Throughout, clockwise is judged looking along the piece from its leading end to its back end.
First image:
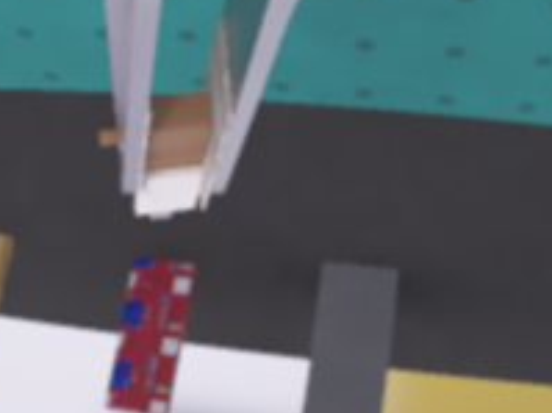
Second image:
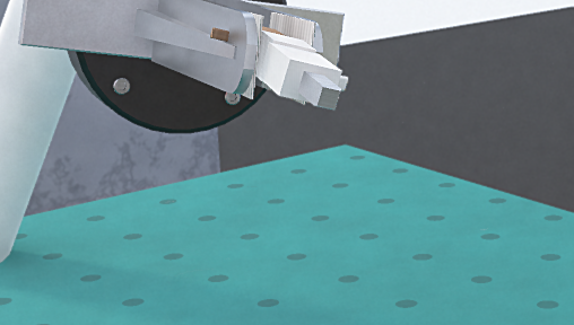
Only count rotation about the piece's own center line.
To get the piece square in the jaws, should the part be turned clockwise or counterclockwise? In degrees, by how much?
6.8° counterclockwise
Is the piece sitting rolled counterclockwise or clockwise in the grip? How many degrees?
6.8° clockwise
